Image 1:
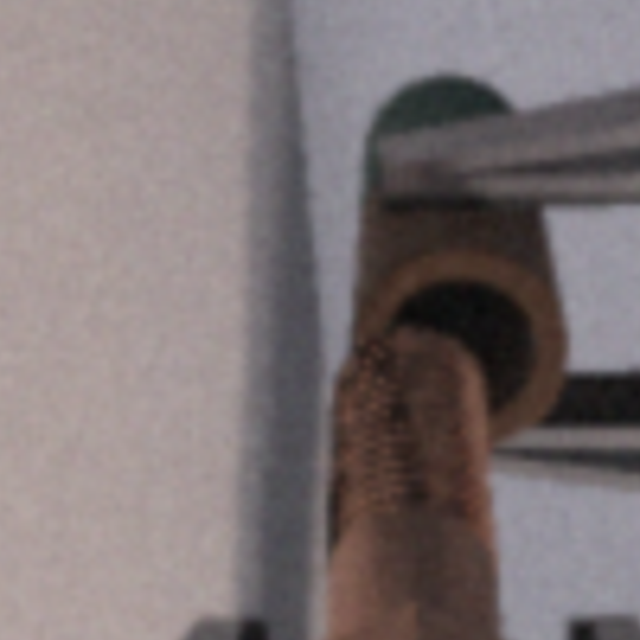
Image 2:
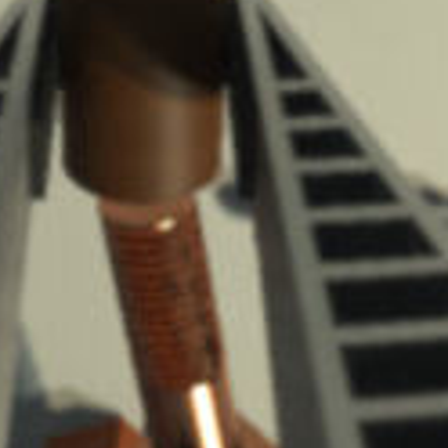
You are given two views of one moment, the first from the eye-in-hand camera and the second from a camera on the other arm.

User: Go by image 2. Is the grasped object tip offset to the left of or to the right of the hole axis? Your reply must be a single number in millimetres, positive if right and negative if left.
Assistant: 0.5
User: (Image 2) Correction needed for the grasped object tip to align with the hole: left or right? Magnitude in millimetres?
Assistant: Left, 0.5 mm
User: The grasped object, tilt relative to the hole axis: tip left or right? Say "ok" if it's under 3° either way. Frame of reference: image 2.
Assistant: Left
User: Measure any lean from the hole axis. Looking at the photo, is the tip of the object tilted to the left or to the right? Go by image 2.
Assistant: To the left.
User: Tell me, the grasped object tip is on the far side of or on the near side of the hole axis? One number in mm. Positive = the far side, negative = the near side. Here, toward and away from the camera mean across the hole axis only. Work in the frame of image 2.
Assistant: 4.2
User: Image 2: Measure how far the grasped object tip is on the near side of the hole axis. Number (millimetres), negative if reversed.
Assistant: -4.2
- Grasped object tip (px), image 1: (406, 391)
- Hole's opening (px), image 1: (459, 351)
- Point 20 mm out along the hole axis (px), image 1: (464, 435)
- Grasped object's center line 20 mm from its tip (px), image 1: (410, 520)
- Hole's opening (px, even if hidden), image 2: (142, 161)
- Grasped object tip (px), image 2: (146, 197)
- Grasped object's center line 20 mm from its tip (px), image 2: (170, 318)
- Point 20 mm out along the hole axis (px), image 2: (142, 291)
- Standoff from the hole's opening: 8.4 mm
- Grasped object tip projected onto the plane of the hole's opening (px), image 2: (146, 140)
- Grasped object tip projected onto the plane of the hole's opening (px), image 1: (407, 357)
